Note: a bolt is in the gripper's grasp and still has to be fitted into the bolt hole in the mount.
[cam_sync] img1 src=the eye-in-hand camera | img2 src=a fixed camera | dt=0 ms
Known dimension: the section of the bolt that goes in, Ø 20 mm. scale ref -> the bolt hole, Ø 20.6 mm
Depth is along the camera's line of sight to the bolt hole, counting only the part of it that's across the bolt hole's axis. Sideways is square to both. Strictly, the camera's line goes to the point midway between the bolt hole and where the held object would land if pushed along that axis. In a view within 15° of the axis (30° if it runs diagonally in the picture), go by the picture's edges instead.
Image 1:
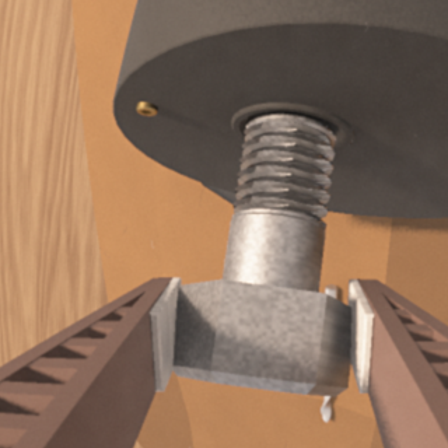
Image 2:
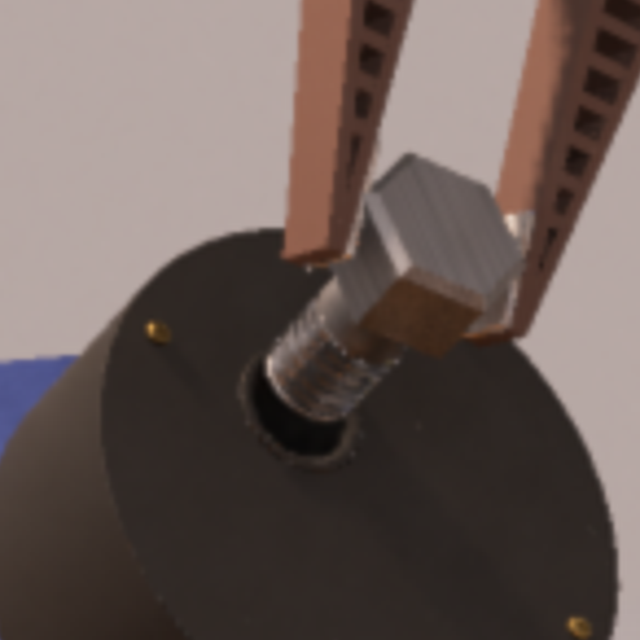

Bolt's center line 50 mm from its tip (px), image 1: (259,370)

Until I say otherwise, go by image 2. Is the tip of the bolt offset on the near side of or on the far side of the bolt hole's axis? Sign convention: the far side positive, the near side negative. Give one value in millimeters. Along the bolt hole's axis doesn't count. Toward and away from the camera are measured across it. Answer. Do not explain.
4.0

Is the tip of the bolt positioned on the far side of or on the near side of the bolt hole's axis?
Far side
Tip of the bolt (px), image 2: (309,380)

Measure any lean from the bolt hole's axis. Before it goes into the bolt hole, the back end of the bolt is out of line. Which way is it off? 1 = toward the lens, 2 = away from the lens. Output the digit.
2
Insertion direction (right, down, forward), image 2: [-0.55, 0.59, 0.60]
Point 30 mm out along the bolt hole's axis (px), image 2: (384,327)
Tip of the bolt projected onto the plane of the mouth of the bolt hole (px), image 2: (303,385)
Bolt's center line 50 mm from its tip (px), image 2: (441,234)
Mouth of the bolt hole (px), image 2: (304,407)
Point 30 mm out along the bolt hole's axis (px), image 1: (276,265)
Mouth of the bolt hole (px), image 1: (292,133)
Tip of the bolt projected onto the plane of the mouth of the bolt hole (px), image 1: (292,124)

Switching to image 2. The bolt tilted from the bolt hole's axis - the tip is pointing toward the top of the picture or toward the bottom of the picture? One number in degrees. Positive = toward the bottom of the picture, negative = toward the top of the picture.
2
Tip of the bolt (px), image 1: (291,133)

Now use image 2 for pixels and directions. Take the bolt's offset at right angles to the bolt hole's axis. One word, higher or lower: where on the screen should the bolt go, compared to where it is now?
lower

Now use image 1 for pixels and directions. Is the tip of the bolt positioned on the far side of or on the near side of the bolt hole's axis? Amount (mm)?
Near side, 5.0 mm
